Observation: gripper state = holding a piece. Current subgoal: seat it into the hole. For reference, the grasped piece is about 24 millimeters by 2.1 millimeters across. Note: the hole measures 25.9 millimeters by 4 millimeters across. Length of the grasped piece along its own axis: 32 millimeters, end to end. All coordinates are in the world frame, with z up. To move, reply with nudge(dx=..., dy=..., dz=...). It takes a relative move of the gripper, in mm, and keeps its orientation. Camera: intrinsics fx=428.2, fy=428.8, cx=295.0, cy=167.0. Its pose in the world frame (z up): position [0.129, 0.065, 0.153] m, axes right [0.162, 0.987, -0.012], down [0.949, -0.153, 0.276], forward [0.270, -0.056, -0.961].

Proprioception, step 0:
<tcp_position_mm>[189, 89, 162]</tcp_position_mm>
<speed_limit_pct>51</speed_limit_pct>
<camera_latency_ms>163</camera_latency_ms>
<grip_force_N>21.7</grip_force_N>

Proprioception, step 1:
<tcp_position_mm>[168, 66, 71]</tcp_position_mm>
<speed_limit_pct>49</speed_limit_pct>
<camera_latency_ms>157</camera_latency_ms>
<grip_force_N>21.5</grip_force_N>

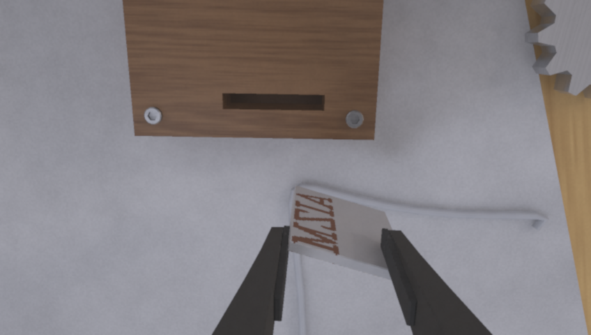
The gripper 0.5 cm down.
nudge(dx=0, dy=0, dz=-5)
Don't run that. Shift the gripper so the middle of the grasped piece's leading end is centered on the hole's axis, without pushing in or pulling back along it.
nudge(dx=-27, dy=-13, dz=0)
